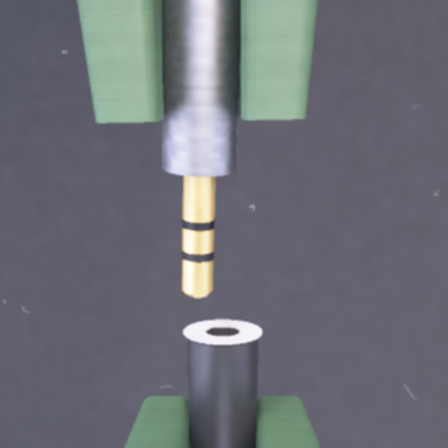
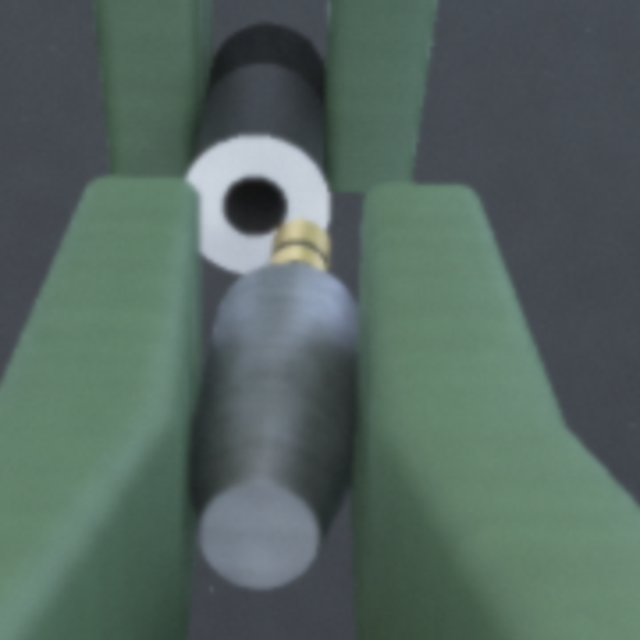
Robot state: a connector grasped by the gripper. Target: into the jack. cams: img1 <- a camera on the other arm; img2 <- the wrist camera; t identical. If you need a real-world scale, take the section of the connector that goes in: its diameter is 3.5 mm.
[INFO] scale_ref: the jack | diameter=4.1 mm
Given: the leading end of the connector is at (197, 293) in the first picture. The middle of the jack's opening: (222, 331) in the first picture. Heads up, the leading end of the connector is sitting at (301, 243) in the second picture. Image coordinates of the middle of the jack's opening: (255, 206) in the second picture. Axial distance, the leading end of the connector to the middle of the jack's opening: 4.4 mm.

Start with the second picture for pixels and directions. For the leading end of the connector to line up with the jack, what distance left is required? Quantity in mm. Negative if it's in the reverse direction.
3.0
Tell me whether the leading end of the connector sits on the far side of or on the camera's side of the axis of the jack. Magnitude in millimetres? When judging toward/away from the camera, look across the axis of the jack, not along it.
Far side, 0.4 mm
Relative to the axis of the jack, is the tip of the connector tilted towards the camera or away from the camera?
Away
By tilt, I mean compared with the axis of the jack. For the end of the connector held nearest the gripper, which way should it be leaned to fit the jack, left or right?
right
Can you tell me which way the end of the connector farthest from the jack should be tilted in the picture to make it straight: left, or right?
Right
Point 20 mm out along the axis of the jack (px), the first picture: (222, 152)
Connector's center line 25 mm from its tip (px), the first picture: (201, 56)
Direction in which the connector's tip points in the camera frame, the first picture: [-0.03, 0.88, 0.48]
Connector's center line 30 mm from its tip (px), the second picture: (270, 458)
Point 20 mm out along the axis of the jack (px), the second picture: (240, 349)
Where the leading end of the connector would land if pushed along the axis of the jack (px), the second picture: (302, 215)
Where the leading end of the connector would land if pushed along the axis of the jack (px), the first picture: (197, 330)
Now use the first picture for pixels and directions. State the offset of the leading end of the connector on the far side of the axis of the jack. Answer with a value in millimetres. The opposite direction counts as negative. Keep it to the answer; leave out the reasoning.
0.6
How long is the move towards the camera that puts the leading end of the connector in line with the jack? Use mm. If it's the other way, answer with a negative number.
0.6
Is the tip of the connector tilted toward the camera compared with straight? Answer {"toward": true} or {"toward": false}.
{"toward": false}
